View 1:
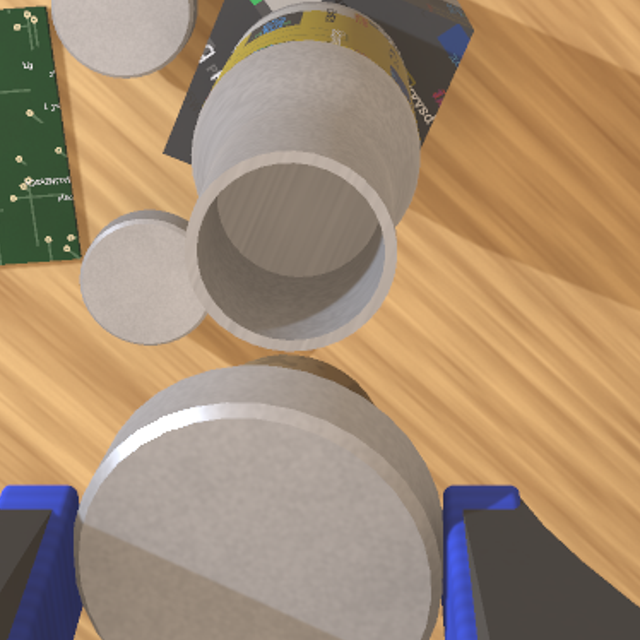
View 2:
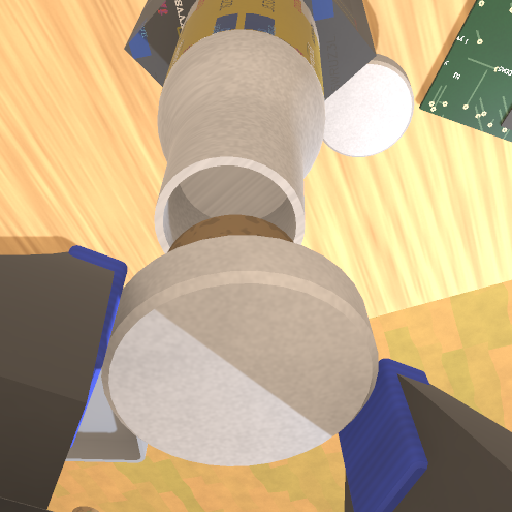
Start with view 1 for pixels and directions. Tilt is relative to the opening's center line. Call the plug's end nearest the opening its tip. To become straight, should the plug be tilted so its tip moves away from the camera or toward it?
It should be tilted so its tip moves away from the camera.
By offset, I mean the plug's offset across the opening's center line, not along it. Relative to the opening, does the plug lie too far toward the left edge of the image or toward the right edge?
It lies too far toward the right edge.
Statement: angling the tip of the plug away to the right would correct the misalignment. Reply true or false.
false
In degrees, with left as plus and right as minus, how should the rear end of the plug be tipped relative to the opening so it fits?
-6°
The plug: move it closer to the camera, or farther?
Closer
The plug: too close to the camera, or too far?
Too far
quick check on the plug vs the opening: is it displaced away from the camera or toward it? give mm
away from the camera, 10.5 mm
